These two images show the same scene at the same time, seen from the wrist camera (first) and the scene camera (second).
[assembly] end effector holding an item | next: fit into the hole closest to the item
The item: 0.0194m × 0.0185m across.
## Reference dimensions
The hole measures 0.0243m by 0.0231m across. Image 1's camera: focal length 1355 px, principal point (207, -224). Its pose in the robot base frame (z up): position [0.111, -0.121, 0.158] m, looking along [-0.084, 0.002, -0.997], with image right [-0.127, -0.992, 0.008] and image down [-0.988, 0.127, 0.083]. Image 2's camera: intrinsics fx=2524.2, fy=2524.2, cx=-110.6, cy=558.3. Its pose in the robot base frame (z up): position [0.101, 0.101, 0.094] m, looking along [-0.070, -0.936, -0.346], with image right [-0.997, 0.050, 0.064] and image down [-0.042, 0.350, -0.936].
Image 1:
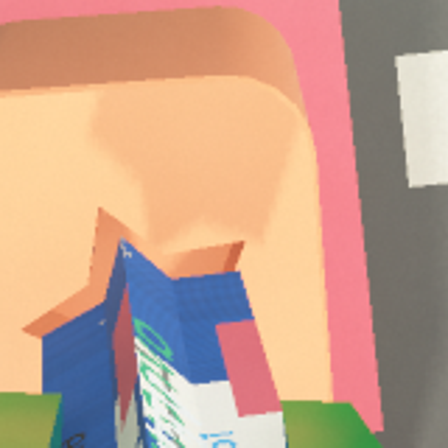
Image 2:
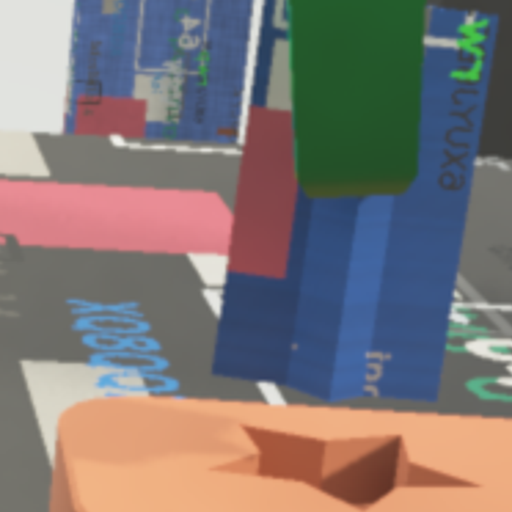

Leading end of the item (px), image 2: (321, 382)
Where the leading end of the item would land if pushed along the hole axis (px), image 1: (153, 297)
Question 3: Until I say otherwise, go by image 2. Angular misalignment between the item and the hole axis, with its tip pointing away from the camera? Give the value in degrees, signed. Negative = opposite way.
-7
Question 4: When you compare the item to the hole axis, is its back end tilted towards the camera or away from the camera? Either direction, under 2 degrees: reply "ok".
Away
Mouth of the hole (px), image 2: (338, 464)
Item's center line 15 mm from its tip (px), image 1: (165, 426)
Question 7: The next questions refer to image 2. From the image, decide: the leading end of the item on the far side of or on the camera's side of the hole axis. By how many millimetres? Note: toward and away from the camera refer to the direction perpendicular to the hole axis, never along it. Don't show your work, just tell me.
0 mm
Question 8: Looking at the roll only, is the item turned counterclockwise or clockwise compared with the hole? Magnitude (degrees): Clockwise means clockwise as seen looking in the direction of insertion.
Clockwise, 6 degrees
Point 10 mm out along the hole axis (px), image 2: (353, 354)
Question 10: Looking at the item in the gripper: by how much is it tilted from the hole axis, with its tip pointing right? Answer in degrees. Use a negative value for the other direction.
-1
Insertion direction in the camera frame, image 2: [-0.06, 0.94, 0.35]
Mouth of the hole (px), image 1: (147, 320)
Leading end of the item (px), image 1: (151, 333)
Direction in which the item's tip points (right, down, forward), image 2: [-0.11, 0.97, 0.24]
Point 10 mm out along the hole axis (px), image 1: (144, 372)
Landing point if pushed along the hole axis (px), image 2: (311, 460)
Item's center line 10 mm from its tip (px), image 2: (338, 268)
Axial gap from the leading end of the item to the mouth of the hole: 7 mm
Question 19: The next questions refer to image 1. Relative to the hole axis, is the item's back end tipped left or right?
Right
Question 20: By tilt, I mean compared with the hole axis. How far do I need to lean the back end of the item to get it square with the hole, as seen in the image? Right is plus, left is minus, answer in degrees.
-7°
